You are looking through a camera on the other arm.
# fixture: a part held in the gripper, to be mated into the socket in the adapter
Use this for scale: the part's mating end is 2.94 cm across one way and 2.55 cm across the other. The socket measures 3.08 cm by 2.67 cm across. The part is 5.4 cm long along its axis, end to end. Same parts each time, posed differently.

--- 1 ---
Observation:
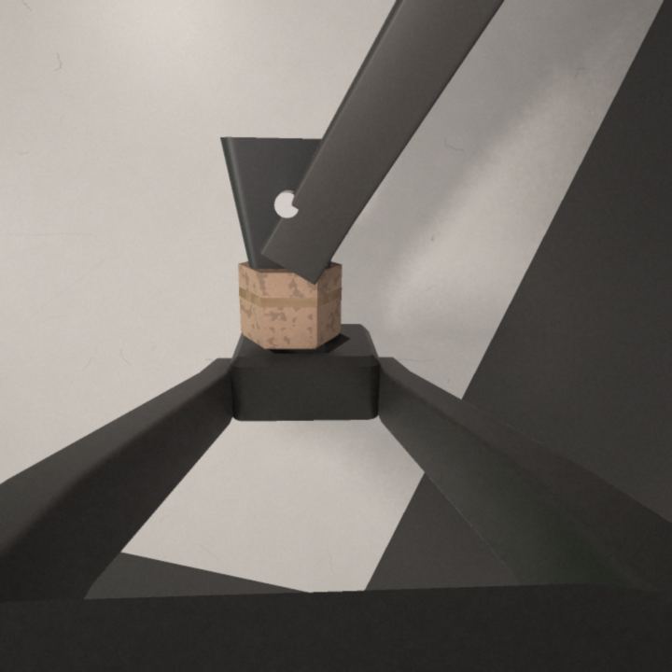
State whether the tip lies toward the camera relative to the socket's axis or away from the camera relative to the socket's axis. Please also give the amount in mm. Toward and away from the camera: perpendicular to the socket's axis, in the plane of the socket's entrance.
toward, 6.8 mm
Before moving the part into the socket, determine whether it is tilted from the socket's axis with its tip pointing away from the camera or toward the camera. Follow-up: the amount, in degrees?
0°
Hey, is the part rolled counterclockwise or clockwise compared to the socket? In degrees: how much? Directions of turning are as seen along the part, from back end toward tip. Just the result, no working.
0°
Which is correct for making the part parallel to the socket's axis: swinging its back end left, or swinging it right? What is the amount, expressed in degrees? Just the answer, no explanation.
0°
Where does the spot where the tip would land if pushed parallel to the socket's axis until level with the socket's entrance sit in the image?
[291, 346]
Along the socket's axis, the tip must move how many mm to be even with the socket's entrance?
3.5 mm

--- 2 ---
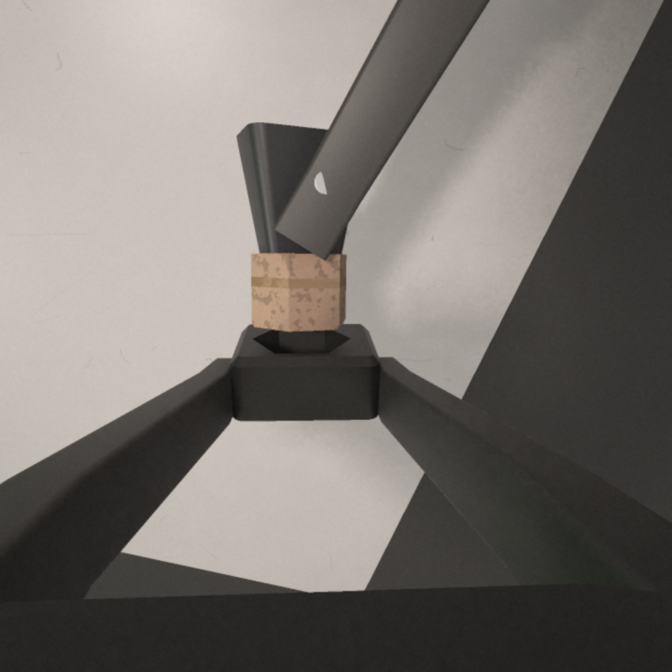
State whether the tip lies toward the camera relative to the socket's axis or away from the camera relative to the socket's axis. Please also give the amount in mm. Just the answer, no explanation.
toward, 4.3 mm
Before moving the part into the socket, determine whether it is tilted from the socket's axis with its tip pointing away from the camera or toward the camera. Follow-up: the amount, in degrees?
toward, 10°
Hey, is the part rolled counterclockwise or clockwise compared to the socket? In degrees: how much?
counterclockwise, 18°
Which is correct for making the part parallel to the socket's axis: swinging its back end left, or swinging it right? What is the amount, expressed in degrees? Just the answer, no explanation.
0°
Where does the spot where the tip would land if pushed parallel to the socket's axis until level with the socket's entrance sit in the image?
[300, 343]
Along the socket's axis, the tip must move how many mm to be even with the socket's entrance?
5.8 mm

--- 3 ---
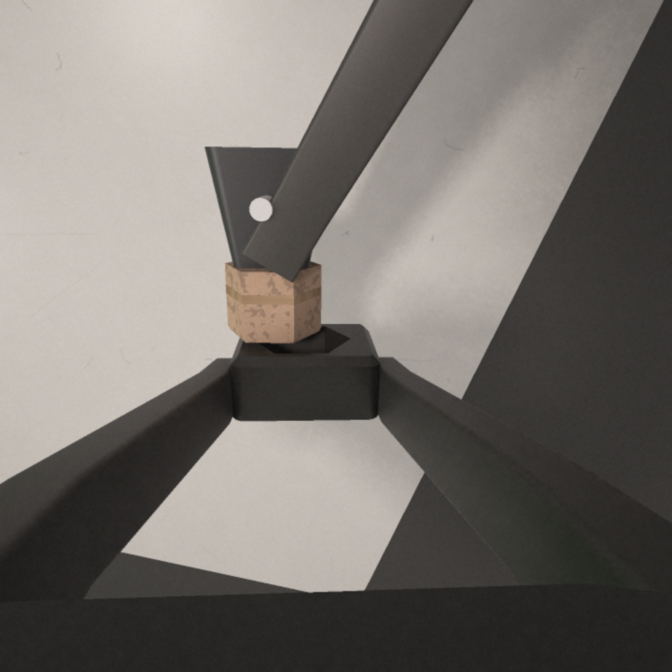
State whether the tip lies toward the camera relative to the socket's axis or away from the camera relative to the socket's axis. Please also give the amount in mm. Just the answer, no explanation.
away, 4.0 mm
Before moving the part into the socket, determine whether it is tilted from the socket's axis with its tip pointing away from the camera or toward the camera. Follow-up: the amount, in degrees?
0°
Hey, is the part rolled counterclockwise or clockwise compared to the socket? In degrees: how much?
clockwise, 4°
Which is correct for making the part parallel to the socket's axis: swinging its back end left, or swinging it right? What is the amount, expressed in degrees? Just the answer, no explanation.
0°
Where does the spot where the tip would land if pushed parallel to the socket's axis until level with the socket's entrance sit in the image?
[274, 335]
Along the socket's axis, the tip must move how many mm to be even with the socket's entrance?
1.6 mm

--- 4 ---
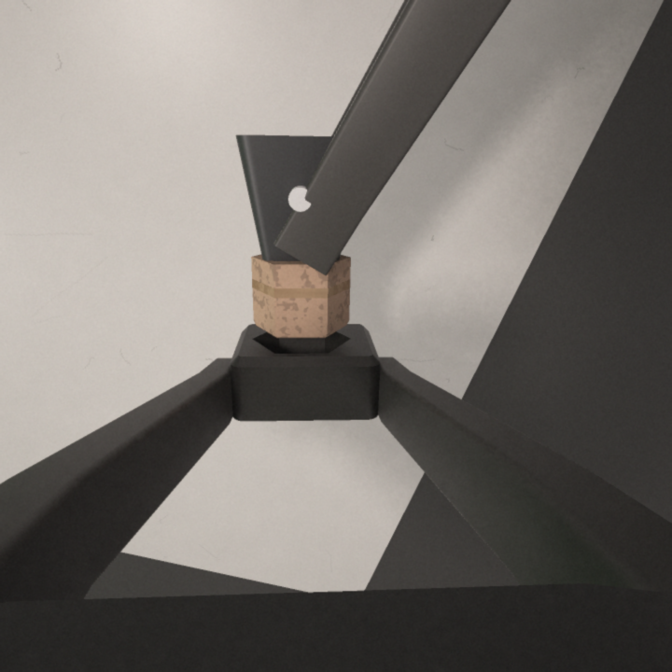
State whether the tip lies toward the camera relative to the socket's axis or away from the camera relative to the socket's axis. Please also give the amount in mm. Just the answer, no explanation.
0.0 mm
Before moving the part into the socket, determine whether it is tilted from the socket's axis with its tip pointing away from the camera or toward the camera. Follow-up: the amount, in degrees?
0°
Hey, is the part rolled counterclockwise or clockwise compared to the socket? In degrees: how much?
0°
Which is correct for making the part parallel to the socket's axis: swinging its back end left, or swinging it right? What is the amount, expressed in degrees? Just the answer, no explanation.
0°
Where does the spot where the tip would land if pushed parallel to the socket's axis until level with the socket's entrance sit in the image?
[301, 338]
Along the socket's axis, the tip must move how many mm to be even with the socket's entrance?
4.5 mm

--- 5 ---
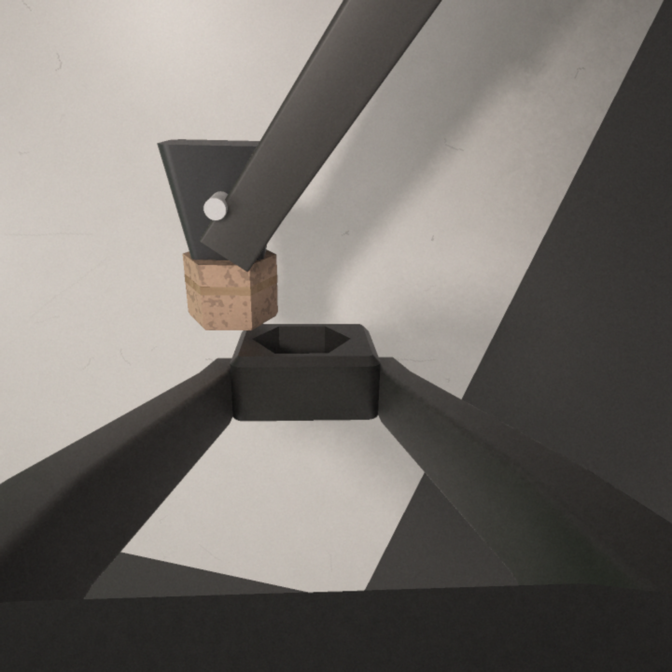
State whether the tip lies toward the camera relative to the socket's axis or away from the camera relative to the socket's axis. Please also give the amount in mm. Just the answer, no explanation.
away, 15.5 mm
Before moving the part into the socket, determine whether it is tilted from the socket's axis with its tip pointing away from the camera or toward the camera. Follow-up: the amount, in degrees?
away, 6°
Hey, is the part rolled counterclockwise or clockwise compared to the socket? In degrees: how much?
0°
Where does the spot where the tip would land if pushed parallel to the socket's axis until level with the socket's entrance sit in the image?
[234, 325]
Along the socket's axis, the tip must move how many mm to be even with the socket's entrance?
3.4 mm

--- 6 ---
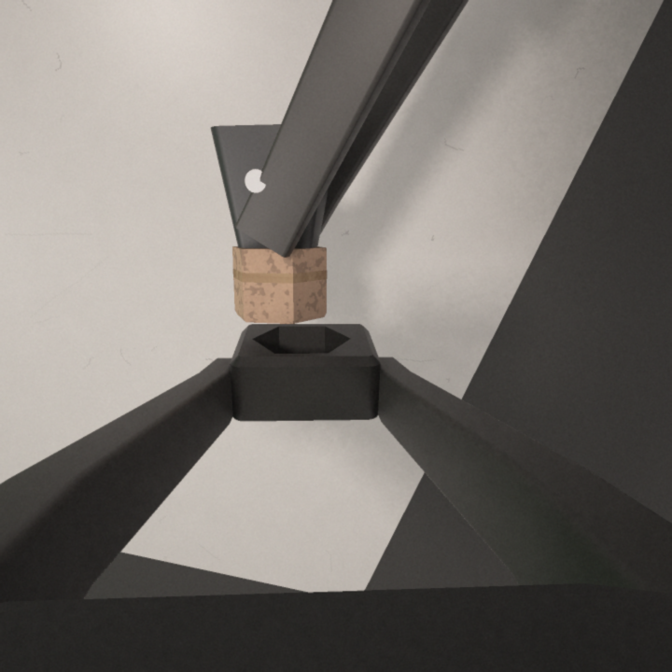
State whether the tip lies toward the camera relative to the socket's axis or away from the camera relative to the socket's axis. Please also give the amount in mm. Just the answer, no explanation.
away, 2.7 mm
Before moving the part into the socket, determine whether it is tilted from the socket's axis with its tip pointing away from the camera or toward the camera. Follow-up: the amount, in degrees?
toward, 6°
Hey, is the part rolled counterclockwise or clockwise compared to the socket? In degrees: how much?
clockwise, 12°
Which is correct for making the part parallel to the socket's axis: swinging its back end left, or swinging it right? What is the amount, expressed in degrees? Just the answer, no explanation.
0°
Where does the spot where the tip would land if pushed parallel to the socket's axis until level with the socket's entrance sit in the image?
[280, 336]
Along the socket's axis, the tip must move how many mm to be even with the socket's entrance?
6.7 mm

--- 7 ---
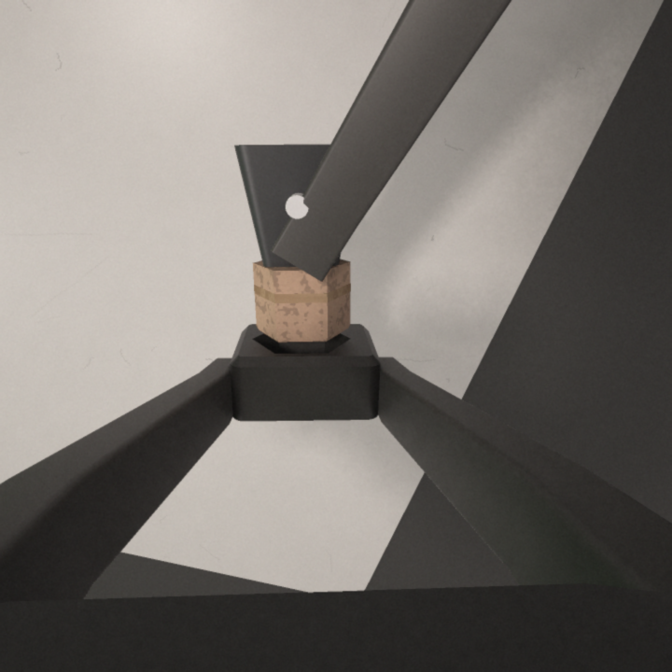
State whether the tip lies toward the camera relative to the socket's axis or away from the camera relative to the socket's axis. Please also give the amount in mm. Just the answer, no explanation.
away, 2.1 mm
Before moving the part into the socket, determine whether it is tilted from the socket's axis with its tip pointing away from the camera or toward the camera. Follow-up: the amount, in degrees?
0°
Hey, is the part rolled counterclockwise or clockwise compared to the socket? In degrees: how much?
clockwise, 1°
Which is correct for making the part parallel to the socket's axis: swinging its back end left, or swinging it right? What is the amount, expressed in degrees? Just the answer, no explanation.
right, 1°
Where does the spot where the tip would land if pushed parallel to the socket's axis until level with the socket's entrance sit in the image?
[303, 336]
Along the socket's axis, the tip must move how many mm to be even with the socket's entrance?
2.5 mm

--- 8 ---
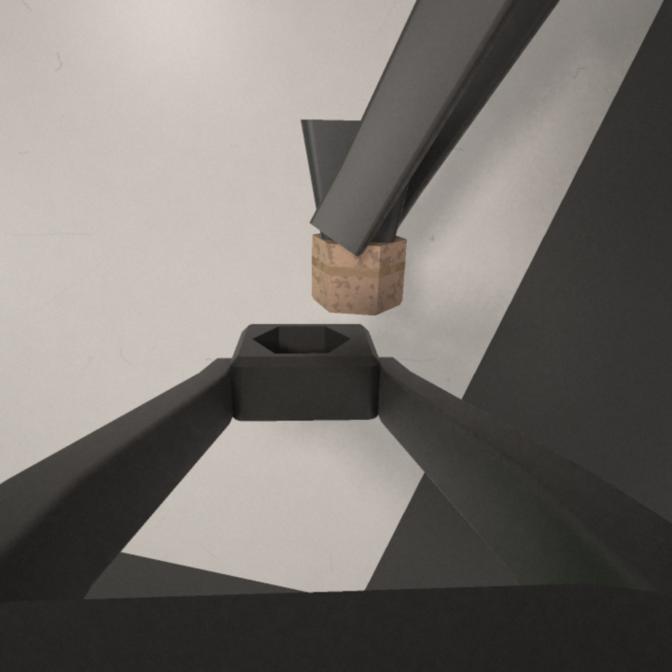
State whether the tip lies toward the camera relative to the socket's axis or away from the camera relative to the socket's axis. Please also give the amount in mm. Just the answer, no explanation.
away, 9.5 mm
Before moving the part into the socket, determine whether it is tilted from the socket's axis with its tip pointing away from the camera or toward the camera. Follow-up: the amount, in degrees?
away, 3°
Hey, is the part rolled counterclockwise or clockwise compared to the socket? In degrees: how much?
clockwise, 11°
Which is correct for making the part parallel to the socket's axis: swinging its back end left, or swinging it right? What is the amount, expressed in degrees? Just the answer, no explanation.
0°
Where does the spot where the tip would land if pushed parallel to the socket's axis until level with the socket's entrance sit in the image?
[355, 330]
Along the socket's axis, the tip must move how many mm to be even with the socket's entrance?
9.5 mm
